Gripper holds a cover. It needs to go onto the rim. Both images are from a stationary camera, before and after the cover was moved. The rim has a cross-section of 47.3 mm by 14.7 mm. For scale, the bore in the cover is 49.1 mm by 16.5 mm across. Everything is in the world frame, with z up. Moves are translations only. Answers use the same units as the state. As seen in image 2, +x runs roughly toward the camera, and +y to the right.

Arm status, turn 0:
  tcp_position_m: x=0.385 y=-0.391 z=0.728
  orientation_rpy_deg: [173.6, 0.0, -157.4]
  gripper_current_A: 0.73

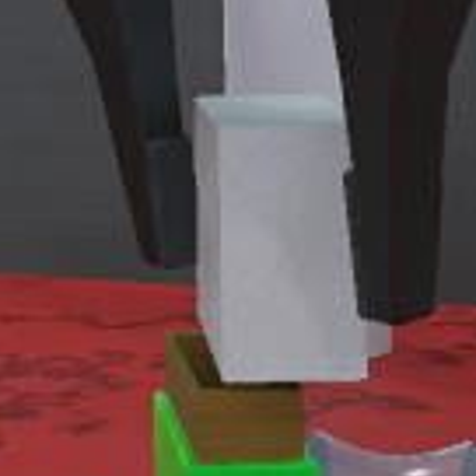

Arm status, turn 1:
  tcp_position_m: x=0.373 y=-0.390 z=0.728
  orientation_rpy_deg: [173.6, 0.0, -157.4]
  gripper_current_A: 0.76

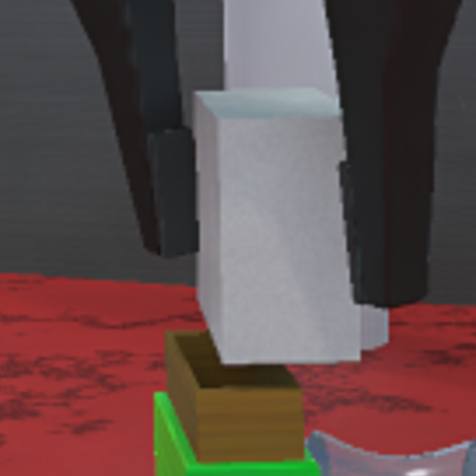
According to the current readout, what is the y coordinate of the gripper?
-0.390
